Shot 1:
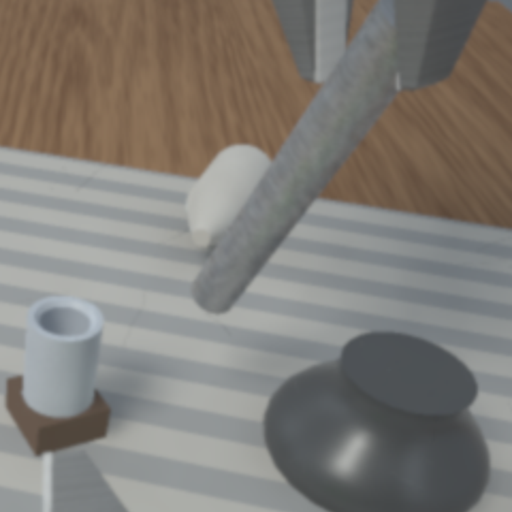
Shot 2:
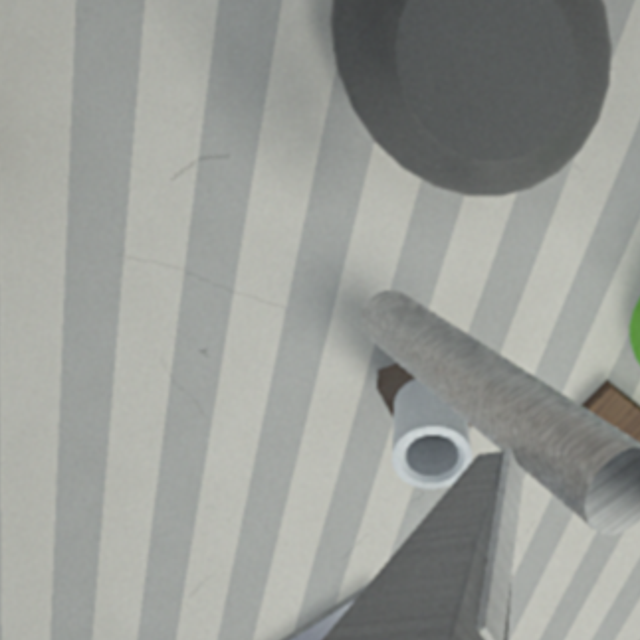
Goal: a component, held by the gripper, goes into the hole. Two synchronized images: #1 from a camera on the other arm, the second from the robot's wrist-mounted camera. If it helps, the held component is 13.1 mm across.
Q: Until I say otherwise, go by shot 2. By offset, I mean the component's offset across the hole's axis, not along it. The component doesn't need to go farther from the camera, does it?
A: Yes, it does.
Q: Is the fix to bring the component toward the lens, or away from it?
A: Away from the lens, 42 mm.
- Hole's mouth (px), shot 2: [432, 458]
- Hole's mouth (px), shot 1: [65, 317]
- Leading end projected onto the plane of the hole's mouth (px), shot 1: [210, 302]
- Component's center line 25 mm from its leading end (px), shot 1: [253, 237]
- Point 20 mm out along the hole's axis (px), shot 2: [434, 506]
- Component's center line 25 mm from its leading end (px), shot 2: [434, 351]
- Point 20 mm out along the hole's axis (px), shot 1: [71, 252]
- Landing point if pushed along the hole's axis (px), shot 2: [390, 313]
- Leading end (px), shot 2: [390, 318]
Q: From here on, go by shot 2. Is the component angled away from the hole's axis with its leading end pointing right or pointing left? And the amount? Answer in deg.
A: 21.3 deg left
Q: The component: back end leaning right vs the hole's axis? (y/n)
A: Yes
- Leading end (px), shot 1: [212, 294]
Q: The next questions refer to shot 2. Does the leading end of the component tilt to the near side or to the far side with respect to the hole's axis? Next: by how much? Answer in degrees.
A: 9.1 deg to the far side
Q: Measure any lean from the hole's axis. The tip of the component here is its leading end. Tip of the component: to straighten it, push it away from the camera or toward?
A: Toward
